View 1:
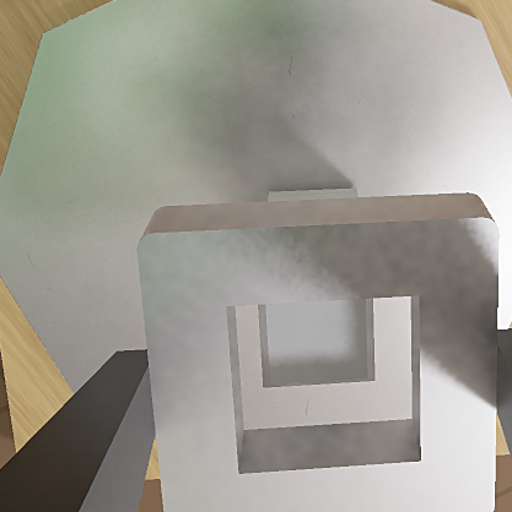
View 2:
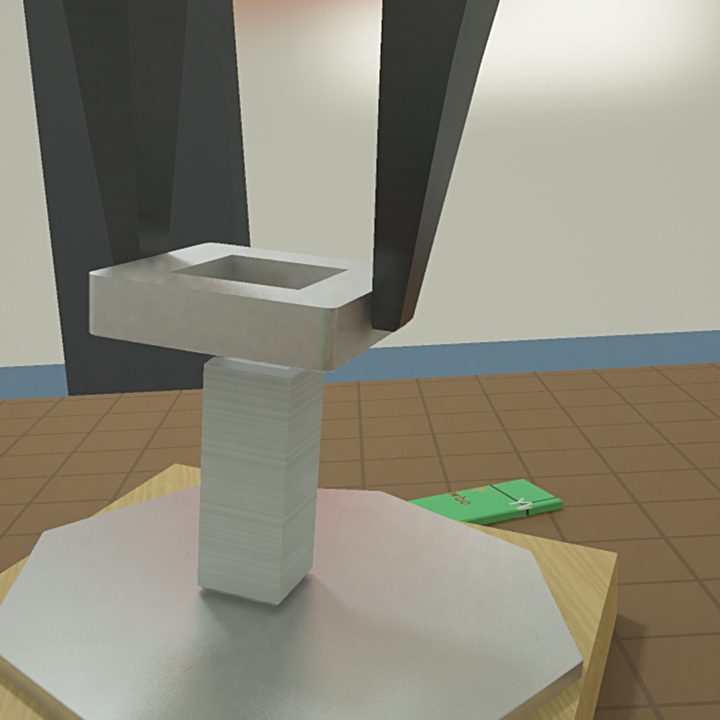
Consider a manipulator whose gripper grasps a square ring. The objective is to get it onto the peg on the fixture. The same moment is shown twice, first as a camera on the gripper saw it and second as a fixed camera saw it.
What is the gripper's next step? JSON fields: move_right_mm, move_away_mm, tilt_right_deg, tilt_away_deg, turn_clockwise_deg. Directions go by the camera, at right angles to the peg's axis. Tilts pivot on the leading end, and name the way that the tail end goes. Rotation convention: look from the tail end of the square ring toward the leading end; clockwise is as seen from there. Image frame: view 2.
{"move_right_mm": 1.9, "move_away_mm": 0.4, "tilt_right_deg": 0, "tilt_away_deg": 0, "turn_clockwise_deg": 0}
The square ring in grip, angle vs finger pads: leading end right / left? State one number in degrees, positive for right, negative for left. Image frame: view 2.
0
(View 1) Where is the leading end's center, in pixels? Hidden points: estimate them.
(325, 348)
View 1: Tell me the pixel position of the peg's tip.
(317, 337)
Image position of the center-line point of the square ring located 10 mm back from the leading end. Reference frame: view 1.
(326, 375)
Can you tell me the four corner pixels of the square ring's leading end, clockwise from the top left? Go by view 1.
(149, 206), (483, 191), (480, 474), (177, 495)
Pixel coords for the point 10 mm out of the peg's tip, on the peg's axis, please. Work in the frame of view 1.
(317, 362)
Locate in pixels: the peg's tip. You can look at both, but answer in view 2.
(266, 354)
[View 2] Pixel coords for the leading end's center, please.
(260, 326)
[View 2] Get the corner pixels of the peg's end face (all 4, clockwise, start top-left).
(213, 357), (248, 340), (317, 351), (287, 369)
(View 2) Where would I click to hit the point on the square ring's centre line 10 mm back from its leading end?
(262, 287)
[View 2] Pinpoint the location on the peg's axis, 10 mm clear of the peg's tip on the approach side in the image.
(268, 315)
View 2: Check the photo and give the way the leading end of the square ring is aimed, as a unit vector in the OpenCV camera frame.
[-0.07, 0.96, 0.26]
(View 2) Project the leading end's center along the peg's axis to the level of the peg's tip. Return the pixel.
(259, 354)
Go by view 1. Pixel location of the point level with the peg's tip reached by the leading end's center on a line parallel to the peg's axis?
(324, 331)
